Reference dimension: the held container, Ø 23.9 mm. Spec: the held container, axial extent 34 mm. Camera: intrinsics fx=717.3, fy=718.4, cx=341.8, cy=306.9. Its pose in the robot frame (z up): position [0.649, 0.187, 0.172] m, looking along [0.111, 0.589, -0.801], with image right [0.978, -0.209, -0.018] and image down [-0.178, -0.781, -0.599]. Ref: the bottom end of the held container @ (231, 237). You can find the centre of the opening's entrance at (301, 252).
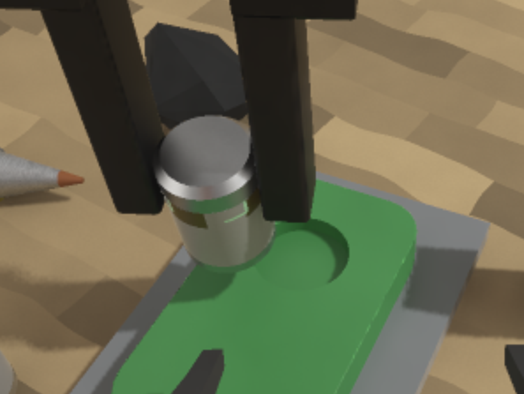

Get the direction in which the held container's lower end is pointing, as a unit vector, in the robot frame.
[0.05, 0.14, -0.99]

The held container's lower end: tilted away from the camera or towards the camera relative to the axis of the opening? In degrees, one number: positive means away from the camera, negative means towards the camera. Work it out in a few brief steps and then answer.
If it were straight, the held container would be seen about 43° from end-on
It's seen about 35° from end-on
Its upper end leans 43 - 35 = 8° towards the camera, so its lower end points away from the camera
Final answer: 8

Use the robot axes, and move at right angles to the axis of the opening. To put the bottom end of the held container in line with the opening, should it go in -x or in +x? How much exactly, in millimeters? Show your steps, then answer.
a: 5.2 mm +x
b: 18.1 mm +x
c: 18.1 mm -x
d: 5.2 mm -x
Move right ≈ 18.0 mm, along [1.00, -0.04, 0.00]
Move away from the camera ≈ 2.1 mm, along [0.04, 1.00, 0.00]
x: 18.0 × 1.0 + 2.1 × 0.04 = 18.1 mm
Final answer: b

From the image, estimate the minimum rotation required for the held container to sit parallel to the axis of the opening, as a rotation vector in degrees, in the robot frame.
[-8, 3, 0]

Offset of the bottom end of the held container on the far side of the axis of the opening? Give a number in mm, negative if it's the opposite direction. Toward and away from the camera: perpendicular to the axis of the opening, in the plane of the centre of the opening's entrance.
-2.1

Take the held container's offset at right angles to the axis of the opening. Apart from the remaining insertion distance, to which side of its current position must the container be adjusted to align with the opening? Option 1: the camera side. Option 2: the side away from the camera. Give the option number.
2

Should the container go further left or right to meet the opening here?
right

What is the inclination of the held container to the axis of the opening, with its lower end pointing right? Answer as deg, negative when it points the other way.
2

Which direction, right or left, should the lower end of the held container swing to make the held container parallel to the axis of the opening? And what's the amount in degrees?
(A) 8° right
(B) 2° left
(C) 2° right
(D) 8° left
B

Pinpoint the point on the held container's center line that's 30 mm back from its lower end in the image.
(208, 163)

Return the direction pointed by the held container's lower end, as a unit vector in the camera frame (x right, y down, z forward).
[0.03, 0.47, 0.88]

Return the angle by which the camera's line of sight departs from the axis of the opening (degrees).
41°

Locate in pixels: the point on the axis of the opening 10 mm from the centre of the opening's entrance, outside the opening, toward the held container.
(299, 228)

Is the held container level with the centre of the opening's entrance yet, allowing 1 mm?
no

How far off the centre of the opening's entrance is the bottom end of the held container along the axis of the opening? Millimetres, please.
12.2 mm

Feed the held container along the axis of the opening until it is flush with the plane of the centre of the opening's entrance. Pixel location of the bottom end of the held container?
(237, 267)
